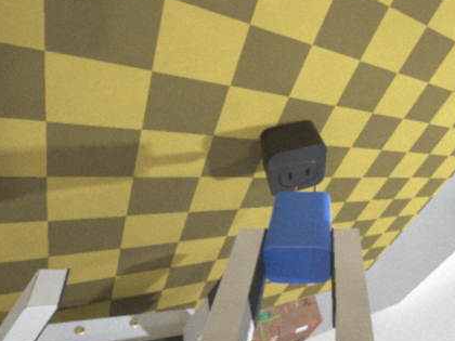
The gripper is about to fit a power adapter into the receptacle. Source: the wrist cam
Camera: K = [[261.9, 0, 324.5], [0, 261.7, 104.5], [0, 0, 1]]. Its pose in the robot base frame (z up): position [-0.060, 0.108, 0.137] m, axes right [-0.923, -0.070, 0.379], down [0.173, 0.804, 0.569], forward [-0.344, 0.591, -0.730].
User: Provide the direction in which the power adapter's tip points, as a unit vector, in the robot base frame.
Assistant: [-0.38, 0.21, -0.90]
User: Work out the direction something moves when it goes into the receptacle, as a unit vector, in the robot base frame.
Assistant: [0.00, 0.00, -1.00]
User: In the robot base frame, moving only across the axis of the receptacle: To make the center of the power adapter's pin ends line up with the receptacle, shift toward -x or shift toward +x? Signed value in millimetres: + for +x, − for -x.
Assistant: -0.8
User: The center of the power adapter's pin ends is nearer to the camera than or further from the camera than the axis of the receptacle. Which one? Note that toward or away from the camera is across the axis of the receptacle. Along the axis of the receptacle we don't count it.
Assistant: nearer
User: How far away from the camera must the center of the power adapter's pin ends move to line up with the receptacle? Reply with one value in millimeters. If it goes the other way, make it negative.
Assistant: 6.8
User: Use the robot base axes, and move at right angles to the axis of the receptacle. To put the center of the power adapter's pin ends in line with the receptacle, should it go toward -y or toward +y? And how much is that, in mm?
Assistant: +y, 6.8 mm
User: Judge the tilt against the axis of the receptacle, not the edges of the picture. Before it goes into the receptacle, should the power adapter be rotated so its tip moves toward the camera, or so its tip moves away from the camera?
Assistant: It should be rotated so its tip moves toward the camera.
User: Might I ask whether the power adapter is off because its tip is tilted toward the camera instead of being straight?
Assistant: No
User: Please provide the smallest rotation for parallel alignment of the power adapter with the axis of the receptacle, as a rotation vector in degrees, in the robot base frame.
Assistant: [-12, -23, 0]
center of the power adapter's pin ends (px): [305, 186]
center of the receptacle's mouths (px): [299, 174]
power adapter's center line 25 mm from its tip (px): [302, 217]
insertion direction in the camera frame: [-0.38, -0.57, 0.73]
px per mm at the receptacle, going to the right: 1.5
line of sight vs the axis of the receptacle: 54°
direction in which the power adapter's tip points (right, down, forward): [0.00, -0.41, 0.91]
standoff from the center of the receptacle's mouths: 15.2 mm
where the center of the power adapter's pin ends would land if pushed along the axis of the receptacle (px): [298, 168]
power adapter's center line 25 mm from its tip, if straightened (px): [319, 221]
